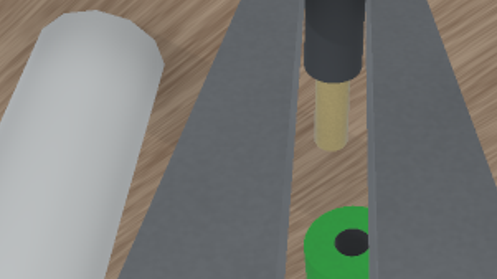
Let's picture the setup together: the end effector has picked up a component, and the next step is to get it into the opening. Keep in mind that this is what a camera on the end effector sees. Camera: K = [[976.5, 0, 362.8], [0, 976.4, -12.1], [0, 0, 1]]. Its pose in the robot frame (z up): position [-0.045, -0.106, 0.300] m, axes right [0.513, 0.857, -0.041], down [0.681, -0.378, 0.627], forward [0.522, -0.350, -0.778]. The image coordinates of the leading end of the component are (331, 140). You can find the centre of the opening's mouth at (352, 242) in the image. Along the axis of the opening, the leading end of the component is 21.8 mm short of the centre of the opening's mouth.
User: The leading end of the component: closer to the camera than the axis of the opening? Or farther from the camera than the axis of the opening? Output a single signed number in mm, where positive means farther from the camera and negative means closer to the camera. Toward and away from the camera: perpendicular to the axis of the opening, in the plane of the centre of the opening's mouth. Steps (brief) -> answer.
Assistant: Leading end at (331, 140), opening at (352, 242)
Gap along the axis ≈ 21.8 mm
Pushed straight in, it lands at (336, 235)
Its miss has a component of 8.0 px farther from the camera
Scale that way ≈ 4.5 px/mm
Offset = 8.0 / 4.5 = 1.8 mm
Answer: 1.8

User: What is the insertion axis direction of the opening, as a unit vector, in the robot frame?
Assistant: [0.87, -0.49, 0.09]

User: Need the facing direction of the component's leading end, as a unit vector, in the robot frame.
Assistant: [0.84, -0.54, 0.09]

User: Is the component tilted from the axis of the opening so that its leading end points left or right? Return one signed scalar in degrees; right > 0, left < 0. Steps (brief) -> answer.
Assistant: Leading end at (331, 140)
20 mm back along its center line: (333, 39)
If it were straight, that would be at (325, 39)
The difference has a component of 8.8 px right
At about 6.78 px/mm, that's 8.8 / 6.78 = 1.3 mm
Its rear end leans asin(1.3 / 20) = 4° that way, so its leading end points left
Answer: -4

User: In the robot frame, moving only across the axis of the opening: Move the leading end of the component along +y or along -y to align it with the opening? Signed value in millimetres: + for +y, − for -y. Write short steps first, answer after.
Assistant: Move right ≈ 2.7 mm, along [0.49, 0.86, -0.10]
Move farther from the camera ≈ -1.8 mm, along [0.03, -0.13, -0.99]
y: 2.7 × 0.86 + -1.8 × -0.13 = 2.6 mm
Answer: 2.6

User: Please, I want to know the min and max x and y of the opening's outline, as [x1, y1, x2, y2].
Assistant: [335, 228, 370, 255]

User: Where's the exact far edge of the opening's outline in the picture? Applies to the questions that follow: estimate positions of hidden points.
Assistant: (351, 228)

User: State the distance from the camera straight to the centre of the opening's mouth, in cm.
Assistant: 17.2 cm

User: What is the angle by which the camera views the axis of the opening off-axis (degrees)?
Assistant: 42

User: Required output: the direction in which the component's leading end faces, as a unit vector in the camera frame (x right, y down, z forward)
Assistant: [-0.04, 0.83, 0.55]

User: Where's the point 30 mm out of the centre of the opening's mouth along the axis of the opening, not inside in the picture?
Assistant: (346, 107)

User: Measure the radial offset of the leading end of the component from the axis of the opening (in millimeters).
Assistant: 3.2
